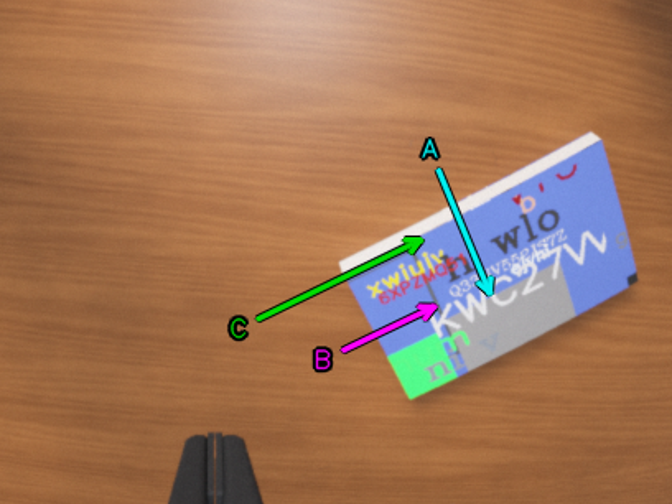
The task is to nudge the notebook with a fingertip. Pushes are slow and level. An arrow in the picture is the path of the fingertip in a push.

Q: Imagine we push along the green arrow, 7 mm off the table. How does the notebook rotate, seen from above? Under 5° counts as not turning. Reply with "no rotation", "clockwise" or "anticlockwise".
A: clockwise
